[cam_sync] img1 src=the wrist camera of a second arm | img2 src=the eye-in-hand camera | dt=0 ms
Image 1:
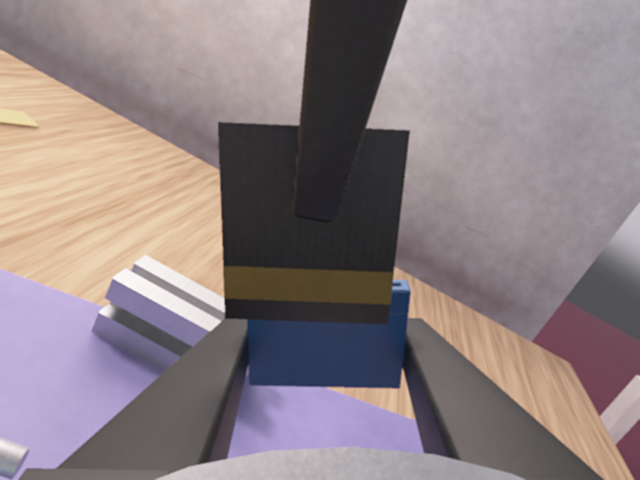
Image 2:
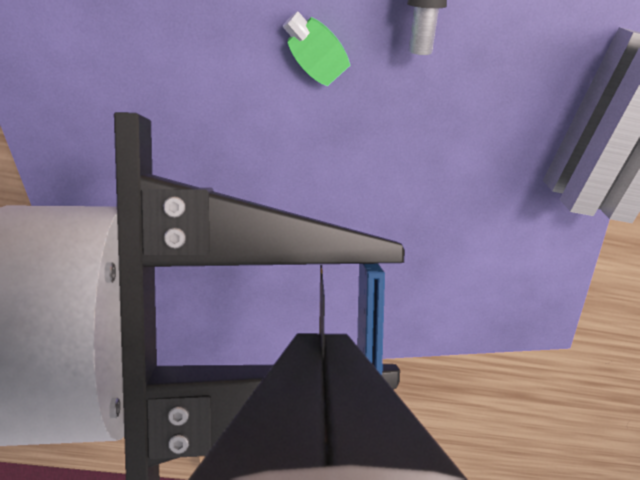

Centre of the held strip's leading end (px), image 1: x=306, y=320
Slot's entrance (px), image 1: x=328, y=283
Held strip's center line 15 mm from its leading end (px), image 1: x=309, y=240
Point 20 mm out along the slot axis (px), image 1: x=332, y=185
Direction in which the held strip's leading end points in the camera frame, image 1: [-0.04, 0.91, 0.41]
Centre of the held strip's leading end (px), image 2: x=320, y=316
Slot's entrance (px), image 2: x=374, y=331
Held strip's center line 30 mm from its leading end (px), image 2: x=322, y=359
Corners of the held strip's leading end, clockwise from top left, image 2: x=319, y=267, x=322, y=267, x=320, y=365, x=318, y=365
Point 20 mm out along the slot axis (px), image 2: x=385, y=357
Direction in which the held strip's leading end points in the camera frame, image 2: [-0.02, -0.15, 0.99]
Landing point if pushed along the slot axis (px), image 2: x=320, y=316
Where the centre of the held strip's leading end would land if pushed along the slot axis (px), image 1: x=306, y=323
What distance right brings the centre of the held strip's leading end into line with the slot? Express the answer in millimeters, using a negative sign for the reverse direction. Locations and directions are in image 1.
3.8
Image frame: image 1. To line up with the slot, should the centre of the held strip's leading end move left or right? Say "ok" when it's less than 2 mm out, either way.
Right
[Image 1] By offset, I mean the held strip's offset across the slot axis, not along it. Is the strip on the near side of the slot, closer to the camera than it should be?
Yes
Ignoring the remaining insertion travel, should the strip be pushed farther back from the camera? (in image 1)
Yes.
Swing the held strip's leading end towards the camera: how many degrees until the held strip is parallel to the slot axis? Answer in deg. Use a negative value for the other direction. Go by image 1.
0
